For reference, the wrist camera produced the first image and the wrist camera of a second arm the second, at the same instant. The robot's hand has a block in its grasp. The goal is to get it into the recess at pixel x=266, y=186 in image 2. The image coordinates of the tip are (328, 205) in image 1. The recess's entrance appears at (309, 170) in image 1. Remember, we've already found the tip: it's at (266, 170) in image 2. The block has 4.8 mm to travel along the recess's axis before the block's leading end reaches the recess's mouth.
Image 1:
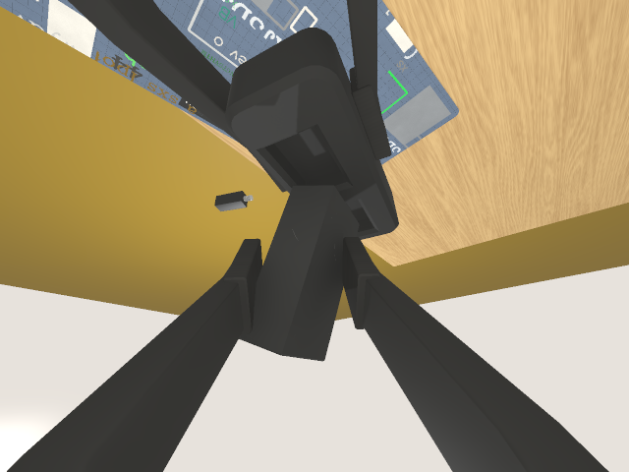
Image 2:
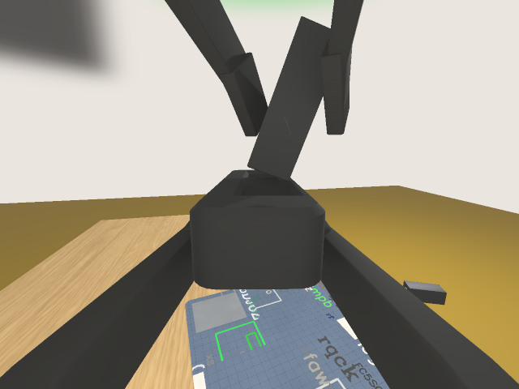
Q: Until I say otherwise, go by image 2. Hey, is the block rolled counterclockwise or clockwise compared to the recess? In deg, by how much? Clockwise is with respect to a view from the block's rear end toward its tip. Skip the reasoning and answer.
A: 0°

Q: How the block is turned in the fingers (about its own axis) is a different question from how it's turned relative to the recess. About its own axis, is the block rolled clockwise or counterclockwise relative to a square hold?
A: counterclockwise

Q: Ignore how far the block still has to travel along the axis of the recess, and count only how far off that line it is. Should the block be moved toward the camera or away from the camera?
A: toward the camera

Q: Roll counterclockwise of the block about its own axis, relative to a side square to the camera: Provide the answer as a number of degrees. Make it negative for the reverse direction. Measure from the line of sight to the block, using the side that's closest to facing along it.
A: 4

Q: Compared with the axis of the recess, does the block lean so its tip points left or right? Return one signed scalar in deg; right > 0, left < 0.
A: -20

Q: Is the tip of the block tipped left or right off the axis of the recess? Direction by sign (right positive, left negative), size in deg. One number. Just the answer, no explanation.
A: -20
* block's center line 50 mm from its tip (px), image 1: (292, 321)
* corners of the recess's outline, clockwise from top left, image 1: (264, 151), (314, 130), (347, 185), (306, 198)
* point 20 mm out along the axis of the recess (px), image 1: (311, 213)
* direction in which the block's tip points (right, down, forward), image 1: [0.28, -0.89, 0.36]
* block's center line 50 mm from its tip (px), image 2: (305, 66)
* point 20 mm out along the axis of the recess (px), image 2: (267, 136)
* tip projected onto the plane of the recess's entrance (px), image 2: (266, 179)
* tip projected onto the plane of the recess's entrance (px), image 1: (327, 196)

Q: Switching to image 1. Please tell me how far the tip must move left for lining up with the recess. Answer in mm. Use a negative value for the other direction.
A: 6.9

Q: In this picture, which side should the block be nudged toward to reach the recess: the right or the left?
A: It should be nudged toward the left.
